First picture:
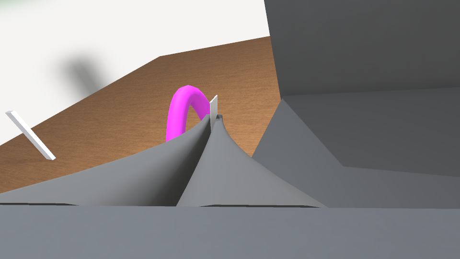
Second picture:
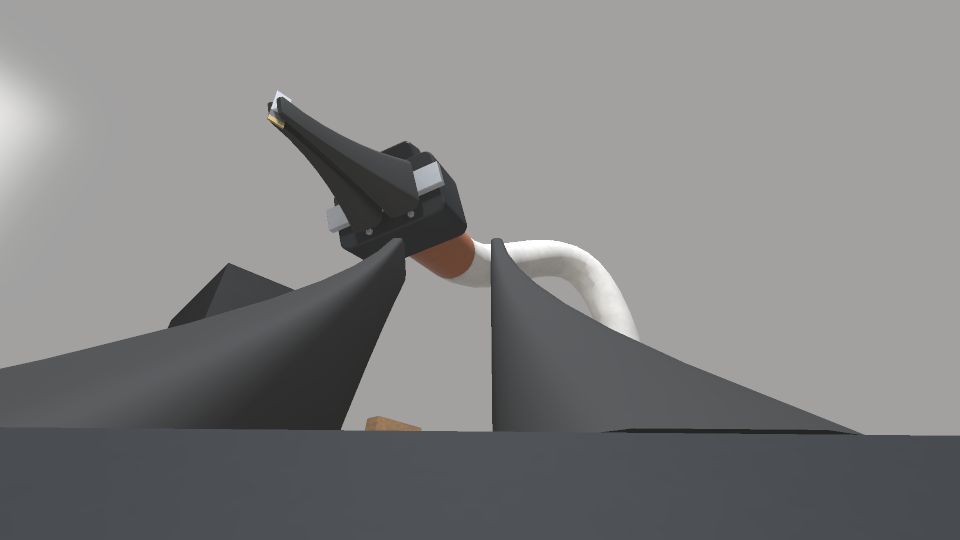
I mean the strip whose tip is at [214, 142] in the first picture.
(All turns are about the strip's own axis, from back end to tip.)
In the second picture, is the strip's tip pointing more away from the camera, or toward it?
toward
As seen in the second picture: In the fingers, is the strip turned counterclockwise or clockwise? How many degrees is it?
counterclockwise, 21.6 degrees
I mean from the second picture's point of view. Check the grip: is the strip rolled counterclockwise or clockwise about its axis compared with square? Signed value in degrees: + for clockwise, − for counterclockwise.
-21.6
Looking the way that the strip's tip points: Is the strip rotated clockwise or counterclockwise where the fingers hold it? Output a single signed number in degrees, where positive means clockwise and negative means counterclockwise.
21.6
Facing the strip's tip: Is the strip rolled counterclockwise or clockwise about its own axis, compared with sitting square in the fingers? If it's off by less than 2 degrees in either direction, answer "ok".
counterclockwise
